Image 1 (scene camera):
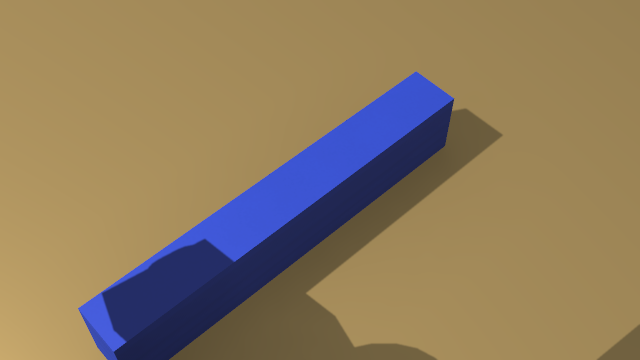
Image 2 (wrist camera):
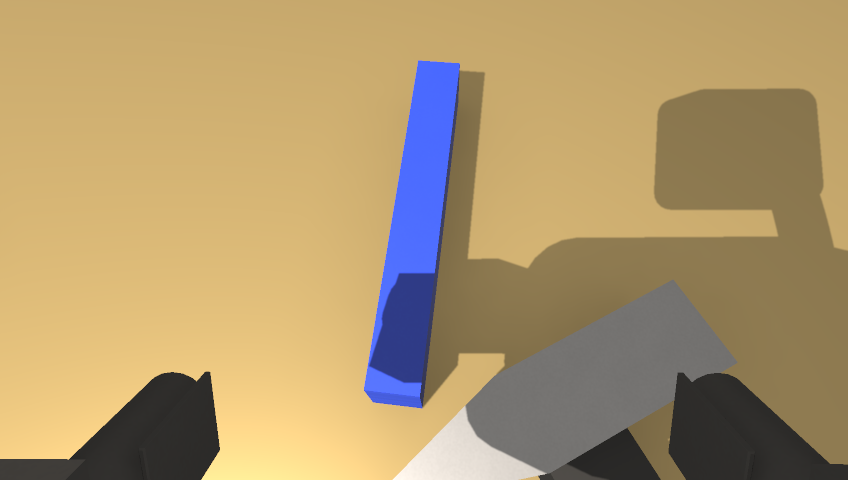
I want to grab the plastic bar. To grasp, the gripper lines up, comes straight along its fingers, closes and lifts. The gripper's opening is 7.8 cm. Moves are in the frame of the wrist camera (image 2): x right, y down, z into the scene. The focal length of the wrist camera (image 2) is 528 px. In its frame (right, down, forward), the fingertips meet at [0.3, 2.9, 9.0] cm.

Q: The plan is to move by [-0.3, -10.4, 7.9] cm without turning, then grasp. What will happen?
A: The fingers miss it, and close on air.

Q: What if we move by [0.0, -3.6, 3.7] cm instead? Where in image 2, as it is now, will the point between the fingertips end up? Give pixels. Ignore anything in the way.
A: [436, 213]

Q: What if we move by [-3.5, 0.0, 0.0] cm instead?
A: [237, 412]

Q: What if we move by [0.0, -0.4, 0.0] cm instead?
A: [441, 391]

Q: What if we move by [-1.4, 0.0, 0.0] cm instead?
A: [358, 412]

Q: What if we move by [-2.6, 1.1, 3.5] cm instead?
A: [327, 410]

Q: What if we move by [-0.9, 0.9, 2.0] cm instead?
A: [393, 426]

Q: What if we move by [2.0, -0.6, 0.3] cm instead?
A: [553, 371]
